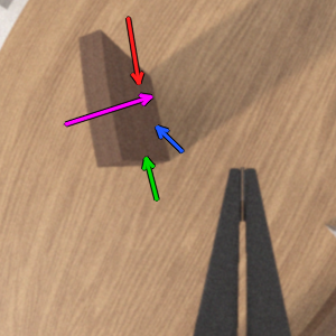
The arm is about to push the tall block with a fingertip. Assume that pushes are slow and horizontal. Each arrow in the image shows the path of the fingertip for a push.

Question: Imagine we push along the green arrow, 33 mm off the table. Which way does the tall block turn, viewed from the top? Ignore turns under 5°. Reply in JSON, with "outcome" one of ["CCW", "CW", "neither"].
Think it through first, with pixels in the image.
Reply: The push goes from (156, 199) to (146, 158).
In the image, it goes mostly up.
The center of mass is at (130, 110). Projected to the push's height, it's at (135, 112).
The push's line passes through the center of mass.
Pushing up, through the center of mass, slides it with almost no turn.
Answer: {"outcome": "neither"}
